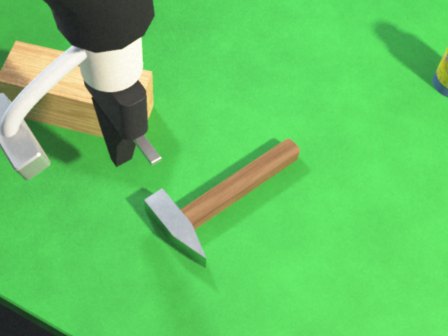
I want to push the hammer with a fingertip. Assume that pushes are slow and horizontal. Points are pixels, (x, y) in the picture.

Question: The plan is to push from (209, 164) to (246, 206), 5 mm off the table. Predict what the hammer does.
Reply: It slides, and turns clockwise by about 30° (seen from above).
